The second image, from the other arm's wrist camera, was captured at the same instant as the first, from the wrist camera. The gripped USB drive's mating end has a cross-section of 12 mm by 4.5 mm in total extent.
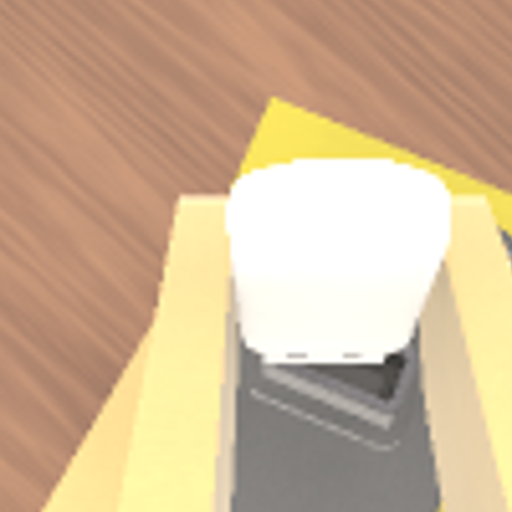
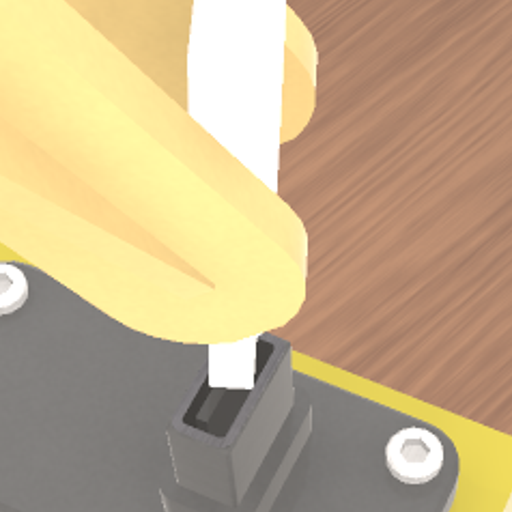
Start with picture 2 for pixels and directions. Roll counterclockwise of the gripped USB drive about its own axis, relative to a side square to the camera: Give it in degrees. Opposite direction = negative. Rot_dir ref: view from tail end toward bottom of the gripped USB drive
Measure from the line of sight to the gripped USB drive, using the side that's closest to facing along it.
-3
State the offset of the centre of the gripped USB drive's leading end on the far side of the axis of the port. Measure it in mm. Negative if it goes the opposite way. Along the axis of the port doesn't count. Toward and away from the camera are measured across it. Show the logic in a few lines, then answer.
Bottom at (234, 339), port at (229, 383)
Gap along the axis ≈ 5.3 mm
Pushed straight in, it lands at (237, 365)
Its miss has a component of 16.7 px farther from the camera
Scale that way ≈ 8.13 px/mm
Offset = 16.7 / 8.13 = 2.1 mm
Answer: 2.1
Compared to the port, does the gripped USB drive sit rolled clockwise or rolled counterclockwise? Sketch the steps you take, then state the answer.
Across its bottom, its midline runs from (213, 337) to (256, 340)
Matched to the port, that would run from (215, 330) to (254, 347)
So it's rolled about 23° counterclockwise
Answer: Counterclockwise
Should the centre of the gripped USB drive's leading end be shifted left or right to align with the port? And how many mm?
1.1 mm left
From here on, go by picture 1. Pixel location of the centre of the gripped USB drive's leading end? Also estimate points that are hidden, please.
(322, 341)
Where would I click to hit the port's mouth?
(342, 355)
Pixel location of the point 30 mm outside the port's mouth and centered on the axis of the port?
(358, 314)
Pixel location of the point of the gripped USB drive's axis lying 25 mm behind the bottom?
(330, 285)
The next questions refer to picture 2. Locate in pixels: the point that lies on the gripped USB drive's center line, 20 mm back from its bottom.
(236, 223)
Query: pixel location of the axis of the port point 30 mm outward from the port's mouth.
(207, 212)
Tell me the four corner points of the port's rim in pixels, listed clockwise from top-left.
(234, 329), (276, 345), (223, 440), (180, 422)
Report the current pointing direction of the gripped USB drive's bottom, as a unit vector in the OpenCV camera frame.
[-0.08, 0.52, 0.85]
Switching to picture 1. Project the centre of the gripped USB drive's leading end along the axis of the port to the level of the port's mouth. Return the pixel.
(321, 348)
